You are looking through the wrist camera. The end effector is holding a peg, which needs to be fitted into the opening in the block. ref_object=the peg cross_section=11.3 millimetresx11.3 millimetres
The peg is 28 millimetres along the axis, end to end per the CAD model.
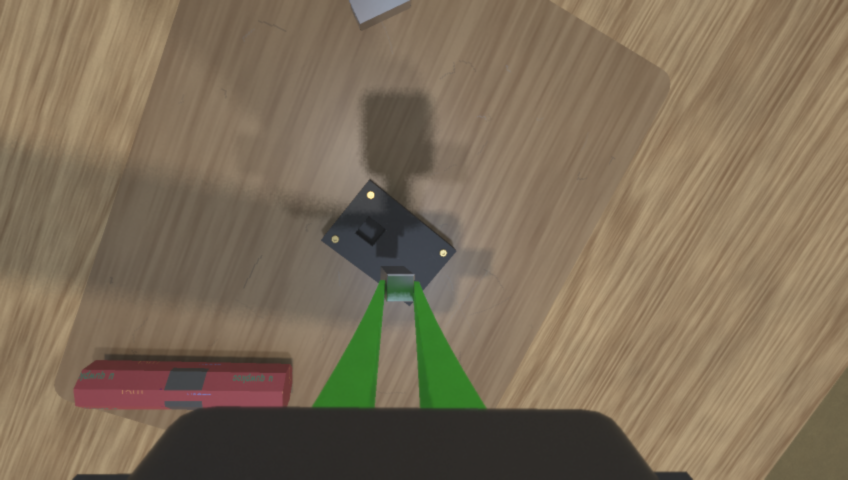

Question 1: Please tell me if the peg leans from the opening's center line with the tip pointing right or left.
Left
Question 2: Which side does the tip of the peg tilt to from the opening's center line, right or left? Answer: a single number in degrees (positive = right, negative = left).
-6.2
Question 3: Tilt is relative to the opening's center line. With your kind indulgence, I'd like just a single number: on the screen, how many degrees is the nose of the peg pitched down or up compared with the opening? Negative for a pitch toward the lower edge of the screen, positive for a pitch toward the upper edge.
-8.6°
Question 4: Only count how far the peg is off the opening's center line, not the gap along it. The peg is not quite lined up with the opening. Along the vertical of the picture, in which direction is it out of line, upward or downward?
Downward
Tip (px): [391, 277]
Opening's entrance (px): [370, 231]
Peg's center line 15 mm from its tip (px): [396, 282]
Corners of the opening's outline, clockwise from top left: [368, 216], [385, 229], [372, 246], [355, 233]
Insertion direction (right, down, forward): [-0.10, -0.22, 0.97]
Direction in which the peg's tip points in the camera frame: [-0.21, -0.06, 0.98]
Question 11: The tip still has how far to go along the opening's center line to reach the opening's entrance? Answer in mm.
Can't tell exactly from nearly end-on: roughly 10 to 32 mm. A look from the side would help.
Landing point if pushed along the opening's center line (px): [390, 262]
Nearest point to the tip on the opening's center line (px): [368, 242]
